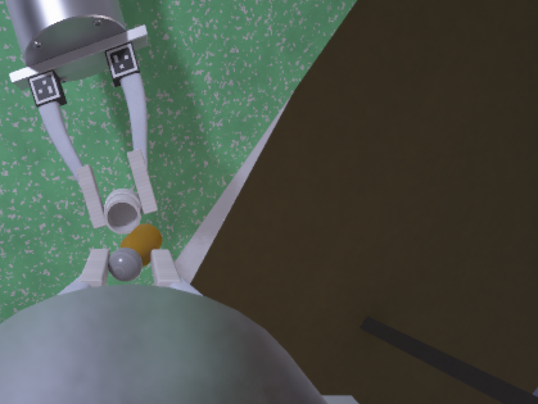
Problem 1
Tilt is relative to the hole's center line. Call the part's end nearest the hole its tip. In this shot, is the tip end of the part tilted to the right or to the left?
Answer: It's tilted to the right.

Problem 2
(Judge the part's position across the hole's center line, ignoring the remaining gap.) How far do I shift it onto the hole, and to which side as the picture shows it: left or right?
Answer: 14.0 mm to the left

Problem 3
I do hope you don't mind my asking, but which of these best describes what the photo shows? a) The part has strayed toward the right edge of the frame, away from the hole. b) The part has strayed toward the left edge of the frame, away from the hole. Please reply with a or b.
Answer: a

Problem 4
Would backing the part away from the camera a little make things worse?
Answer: Yes

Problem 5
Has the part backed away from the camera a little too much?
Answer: Yes

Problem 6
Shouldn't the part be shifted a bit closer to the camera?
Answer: Yes
